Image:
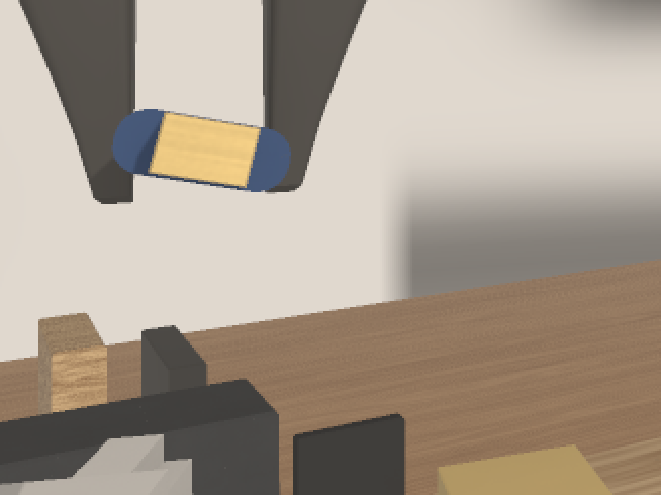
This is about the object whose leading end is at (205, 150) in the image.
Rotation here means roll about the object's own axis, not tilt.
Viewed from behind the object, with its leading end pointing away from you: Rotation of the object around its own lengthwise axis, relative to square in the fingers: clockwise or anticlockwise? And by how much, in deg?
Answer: 13° anticlockwise

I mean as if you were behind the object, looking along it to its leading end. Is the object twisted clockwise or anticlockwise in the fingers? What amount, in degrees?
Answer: 13° anticlockwise

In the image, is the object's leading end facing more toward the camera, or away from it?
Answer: Toward
